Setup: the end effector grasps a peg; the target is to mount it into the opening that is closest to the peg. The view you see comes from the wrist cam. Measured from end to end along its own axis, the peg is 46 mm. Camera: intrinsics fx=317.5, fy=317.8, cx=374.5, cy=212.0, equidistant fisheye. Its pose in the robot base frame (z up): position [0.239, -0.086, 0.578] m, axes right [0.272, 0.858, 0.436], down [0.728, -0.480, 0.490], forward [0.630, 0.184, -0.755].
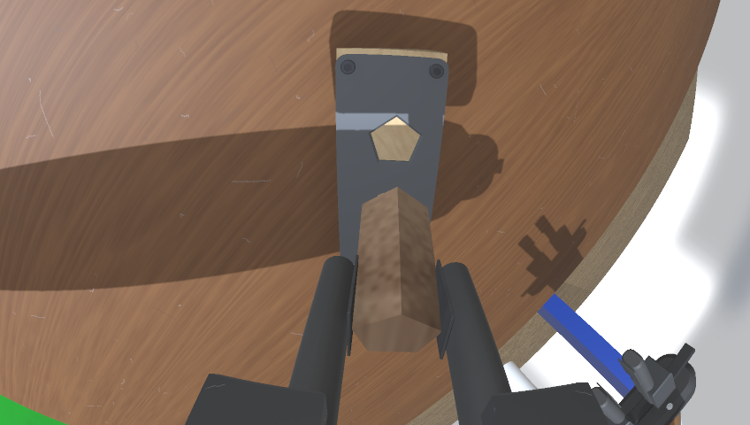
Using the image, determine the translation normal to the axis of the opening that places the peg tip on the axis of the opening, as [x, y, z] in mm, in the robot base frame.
[-9.0, 4.2, 0.5]

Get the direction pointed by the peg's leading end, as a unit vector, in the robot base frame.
[-0.01, 0.48, -0.88]

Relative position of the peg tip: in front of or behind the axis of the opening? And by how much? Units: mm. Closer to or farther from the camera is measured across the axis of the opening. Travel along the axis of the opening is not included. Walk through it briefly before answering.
Leading end at [394, 213], opening at [395, 142]
Gap along the axis ≈ 45.3 mm
Pushed straight in, it lands at [391, 162]
Its miss has a component of 19.5 px away from the viewer
Scale that way ≈ 2.0 px/mm
Offset = 19.5 / 2.0 = 9.8 mm
Answer: behind, 9.8 mm

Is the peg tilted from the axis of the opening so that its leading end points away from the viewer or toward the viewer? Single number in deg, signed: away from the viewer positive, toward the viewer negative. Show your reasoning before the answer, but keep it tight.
If it were straight, the peg would be seen about 32° from end-on
It's seen about 42° from end-on
Its tail end leans 42 - 32 = 10° away from the viewer, so its leading end points toward the viewer
Answer: -10

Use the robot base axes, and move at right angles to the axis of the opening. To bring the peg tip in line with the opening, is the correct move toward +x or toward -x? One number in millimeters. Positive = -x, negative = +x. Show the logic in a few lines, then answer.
Move to the right ≈ 2.2 mm, along [0.18, 0.87, 0.46]
Move away from the viewer ≈ -9.7 mm, along [0.97, -0.23, 0.05]
x: 2.2 × 0.18 + -9.7 × 0.97 = -9.0 mm
Answer: 9.0

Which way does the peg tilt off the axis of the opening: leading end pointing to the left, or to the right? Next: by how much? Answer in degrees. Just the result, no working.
right, 1 degree

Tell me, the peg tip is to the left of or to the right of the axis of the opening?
left

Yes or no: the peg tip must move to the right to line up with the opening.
yes

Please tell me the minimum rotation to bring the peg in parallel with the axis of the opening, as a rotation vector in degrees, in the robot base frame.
[-3, -8, -4]

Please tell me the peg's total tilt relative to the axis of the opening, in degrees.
10 degrees
